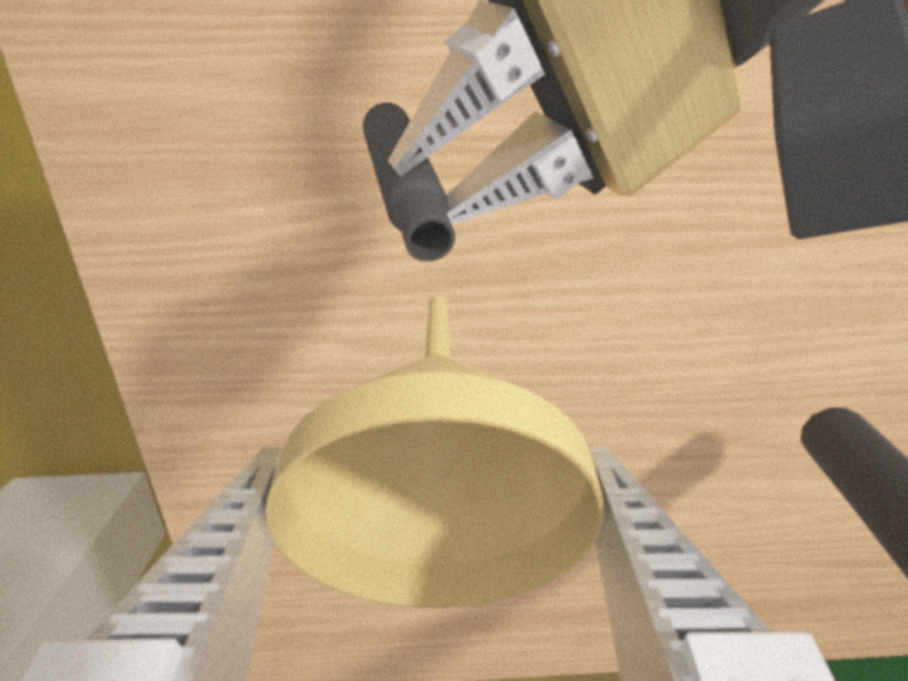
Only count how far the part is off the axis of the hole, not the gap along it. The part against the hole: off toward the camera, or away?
away
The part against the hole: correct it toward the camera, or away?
toward the camera
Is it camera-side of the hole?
No.
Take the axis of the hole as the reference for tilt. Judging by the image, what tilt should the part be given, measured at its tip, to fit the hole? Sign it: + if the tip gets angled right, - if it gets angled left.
-11.0°
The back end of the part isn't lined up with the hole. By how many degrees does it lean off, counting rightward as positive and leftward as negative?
-11.0°
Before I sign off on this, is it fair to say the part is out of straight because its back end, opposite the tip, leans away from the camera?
No
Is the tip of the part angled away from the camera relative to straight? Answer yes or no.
yes
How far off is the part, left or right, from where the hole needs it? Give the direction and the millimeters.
4.5 mm left
